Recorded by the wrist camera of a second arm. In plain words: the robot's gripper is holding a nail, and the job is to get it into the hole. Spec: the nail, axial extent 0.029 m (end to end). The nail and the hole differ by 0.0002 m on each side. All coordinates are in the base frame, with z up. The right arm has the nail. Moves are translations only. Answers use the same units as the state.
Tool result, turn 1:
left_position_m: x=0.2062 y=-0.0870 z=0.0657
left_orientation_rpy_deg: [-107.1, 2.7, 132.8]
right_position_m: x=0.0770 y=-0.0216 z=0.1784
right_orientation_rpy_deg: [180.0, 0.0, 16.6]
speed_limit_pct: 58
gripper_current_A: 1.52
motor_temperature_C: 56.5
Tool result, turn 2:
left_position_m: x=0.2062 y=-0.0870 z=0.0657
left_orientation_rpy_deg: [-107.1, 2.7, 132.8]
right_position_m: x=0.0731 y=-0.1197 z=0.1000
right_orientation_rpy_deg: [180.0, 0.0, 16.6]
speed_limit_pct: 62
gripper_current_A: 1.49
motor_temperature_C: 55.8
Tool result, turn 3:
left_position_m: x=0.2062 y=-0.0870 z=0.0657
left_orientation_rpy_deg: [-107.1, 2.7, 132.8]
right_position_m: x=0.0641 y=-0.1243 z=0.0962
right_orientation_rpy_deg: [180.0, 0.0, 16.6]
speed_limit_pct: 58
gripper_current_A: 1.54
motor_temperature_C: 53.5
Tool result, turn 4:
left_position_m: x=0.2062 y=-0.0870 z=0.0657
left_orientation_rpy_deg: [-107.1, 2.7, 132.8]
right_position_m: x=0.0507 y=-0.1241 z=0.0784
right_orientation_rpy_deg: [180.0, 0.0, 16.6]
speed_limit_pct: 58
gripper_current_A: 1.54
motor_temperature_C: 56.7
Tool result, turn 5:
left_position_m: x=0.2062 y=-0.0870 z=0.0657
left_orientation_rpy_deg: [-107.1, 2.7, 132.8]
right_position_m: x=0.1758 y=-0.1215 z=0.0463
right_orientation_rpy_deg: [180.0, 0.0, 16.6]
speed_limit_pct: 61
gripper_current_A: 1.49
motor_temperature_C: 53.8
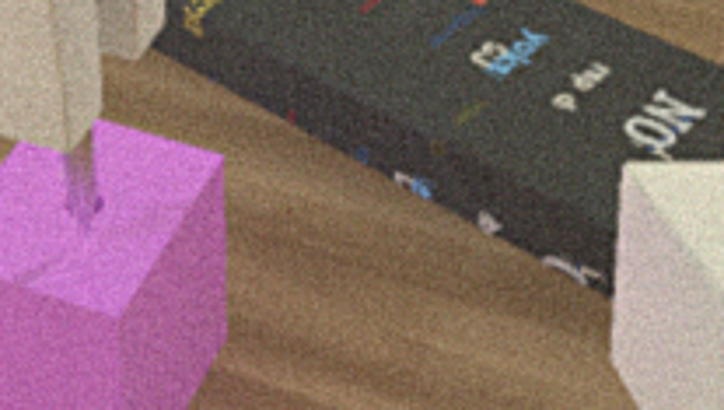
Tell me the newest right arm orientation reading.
[180.0, 0.0, 16.6]
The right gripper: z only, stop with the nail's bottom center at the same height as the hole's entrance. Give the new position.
x=0.1758 y=-0.1215 z=0.0449
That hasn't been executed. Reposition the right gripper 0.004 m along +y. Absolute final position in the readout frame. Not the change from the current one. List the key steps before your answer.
Now at x=0.1758 y=-0.1215 z=0.0463
Move by x=0.0000 y=0.0040 z=0.0000
x: 0.1758 + 0.0000 = 0.1758
y: -0.1215 + 0.0040 = -0.1175
z: 0.0463 + 0.0000 = 0.0463
Answer: x=0.1758 y=-0.1175 z=0.0463
